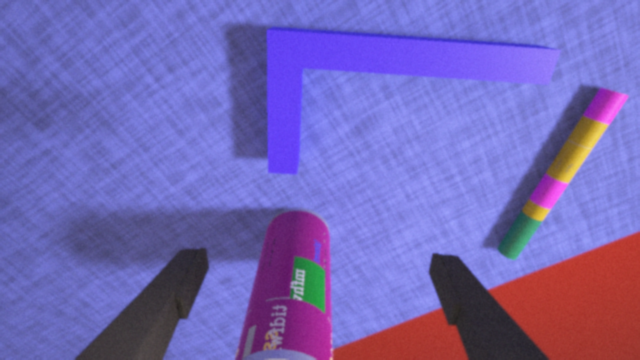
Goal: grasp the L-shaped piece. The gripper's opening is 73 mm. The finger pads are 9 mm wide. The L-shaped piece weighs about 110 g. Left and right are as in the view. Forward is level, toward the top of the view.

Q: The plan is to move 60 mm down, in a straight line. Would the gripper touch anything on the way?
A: No
